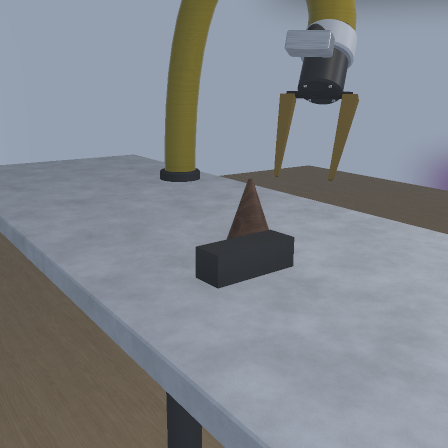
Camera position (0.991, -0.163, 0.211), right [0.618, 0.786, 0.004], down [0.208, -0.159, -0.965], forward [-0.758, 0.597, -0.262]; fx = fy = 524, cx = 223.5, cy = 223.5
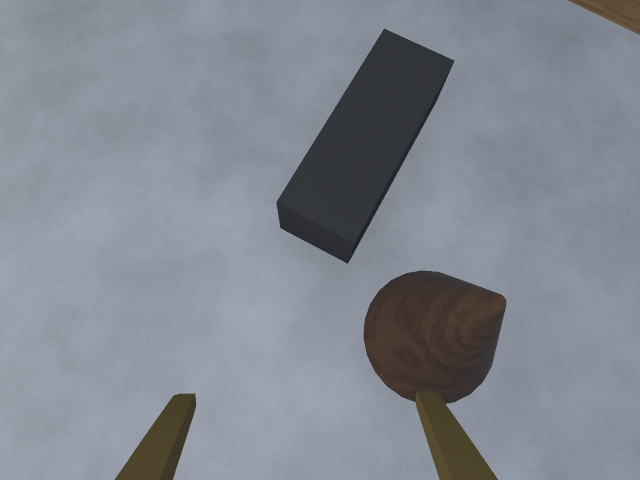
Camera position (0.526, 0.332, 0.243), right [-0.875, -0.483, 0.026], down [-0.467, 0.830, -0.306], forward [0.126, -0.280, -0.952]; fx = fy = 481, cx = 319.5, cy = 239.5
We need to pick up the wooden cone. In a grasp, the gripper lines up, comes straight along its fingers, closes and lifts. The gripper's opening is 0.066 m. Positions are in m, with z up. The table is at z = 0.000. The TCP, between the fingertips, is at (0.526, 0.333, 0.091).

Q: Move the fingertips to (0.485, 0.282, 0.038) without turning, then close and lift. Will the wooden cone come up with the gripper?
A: Yes.

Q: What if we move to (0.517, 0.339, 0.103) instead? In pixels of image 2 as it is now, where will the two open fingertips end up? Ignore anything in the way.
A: (199, 434) and (443, 432)

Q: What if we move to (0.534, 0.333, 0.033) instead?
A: (209, 387) and (367, 386)
